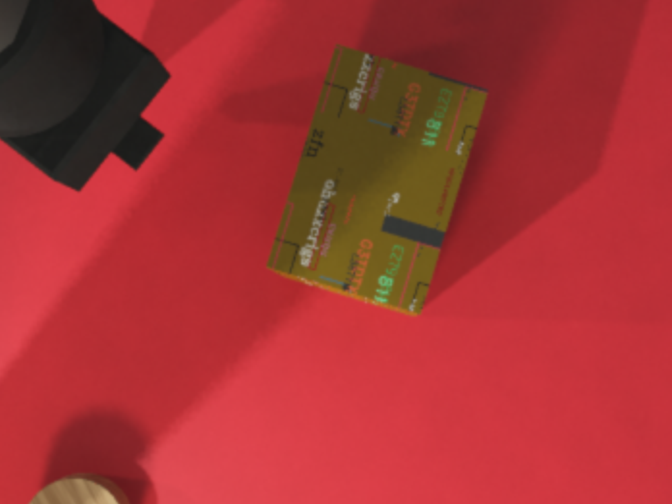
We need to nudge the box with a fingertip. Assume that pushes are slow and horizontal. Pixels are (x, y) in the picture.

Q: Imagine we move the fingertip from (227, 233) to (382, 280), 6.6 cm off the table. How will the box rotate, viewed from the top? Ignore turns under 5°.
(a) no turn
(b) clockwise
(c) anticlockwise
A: c
